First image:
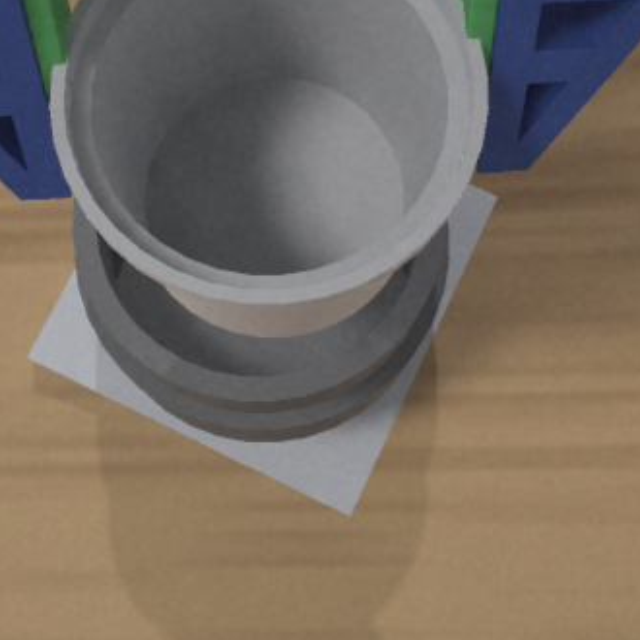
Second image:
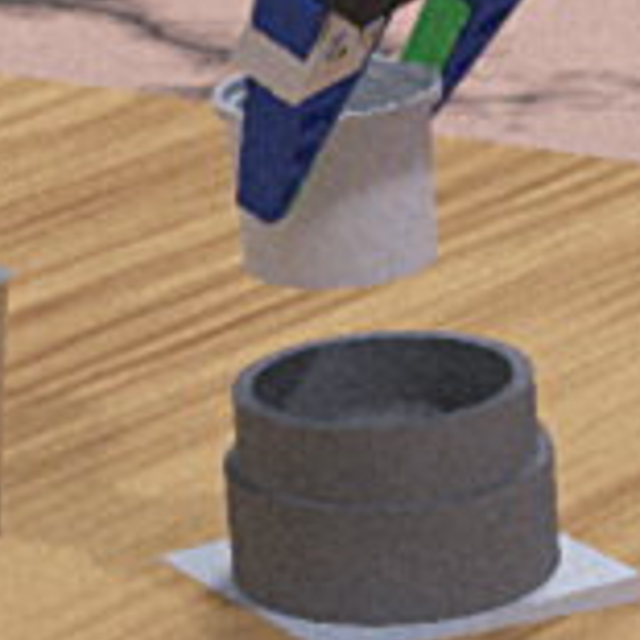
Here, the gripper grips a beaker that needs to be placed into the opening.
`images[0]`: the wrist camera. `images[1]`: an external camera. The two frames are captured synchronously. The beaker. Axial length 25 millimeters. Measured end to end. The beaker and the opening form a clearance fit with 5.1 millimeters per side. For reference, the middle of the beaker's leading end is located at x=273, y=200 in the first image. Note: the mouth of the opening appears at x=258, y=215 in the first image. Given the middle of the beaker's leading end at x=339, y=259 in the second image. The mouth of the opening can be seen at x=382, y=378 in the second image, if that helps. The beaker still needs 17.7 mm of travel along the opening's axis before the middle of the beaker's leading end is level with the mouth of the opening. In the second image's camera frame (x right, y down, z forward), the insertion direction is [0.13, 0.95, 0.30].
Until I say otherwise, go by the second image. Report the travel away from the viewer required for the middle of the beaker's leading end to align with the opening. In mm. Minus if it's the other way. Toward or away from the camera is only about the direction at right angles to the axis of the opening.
-0.6
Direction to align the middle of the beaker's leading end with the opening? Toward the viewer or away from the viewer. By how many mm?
Toward, 0.6 mm
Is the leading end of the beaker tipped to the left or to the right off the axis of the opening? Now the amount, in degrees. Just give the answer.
0°
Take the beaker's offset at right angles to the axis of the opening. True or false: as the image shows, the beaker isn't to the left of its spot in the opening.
False
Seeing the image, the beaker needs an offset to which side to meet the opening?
The right
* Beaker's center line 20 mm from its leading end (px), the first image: x=269, y=117
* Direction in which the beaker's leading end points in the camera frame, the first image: [0.03, 0.22, 0.98]
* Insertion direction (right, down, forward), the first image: [0.03, 0.22, 0.98]
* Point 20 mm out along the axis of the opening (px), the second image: x=372, y=242
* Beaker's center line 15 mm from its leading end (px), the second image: x=331, y=156
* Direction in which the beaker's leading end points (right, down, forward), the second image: [0.13, 0.95, 0.30]
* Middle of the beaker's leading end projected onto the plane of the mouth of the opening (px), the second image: x=348, y=379
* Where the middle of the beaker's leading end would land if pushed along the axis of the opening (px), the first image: x=276, y=250
